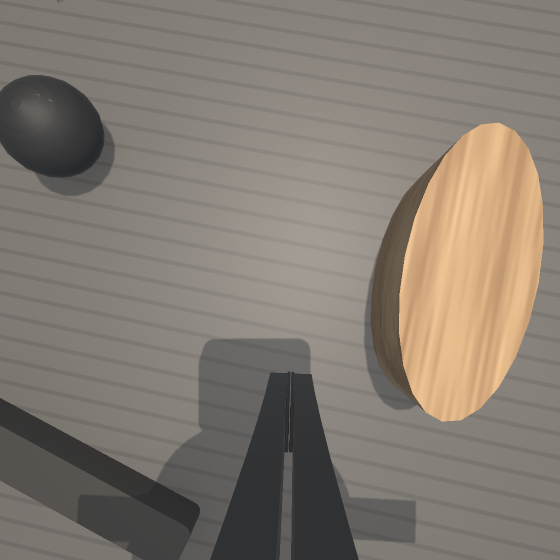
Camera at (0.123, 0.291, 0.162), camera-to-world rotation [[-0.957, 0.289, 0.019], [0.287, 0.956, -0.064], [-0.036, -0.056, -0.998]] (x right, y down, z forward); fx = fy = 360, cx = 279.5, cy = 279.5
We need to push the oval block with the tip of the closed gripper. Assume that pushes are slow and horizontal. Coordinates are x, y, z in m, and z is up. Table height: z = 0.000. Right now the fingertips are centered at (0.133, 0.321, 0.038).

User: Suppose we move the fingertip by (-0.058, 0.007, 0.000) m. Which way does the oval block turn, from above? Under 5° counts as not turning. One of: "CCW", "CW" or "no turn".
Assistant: CCW

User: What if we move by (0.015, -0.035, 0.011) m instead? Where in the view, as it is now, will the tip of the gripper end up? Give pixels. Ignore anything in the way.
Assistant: (212, 305)
